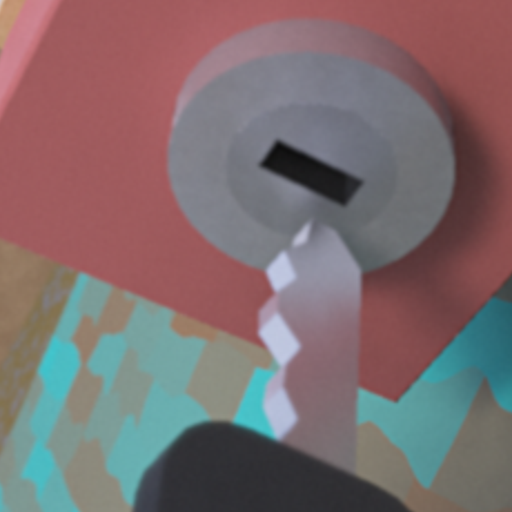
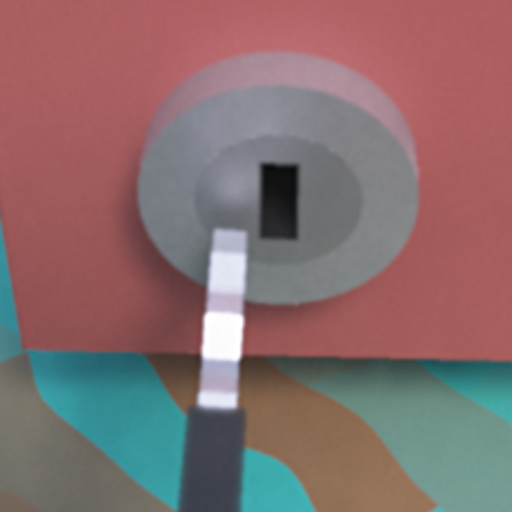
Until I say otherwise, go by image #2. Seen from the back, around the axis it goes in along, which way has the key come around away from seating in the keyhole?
Clockwise

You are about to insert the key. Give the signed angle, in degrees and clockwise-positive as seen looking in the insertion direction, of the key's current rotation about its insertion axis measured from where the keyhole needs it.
+4°

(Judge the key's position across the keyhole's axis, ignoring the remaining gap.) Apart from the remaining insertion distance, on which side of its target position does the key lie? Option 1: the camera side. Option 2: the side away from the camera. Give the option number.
2

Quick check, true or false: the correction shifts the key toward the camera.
True

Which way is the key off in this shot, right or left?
It's off to the left.

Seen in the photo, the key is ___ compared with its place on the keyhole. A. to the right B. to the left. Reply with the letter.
B
